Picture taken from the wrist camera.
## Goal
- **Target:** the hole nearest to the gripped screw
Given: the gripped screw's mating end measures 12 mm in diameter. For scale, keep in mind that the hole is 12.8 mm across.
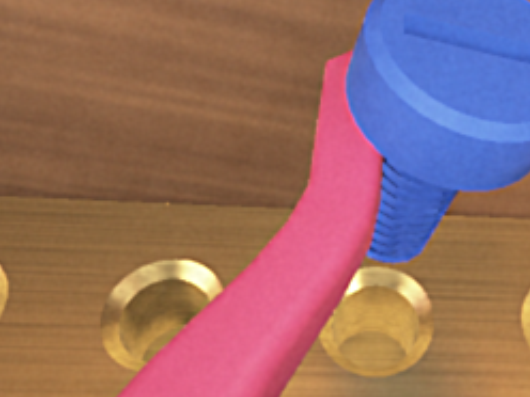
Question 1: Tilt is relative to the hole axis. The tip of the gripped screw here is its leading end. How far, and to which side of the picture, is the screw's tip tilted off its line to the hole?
12° to the left
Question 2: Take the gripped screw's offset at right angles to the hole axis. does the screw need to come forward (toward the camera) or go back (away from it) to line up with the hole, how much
forward, 4.8 mm
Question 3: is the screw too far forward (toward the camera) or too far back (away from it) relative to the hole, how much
too far back, 4.8 mm
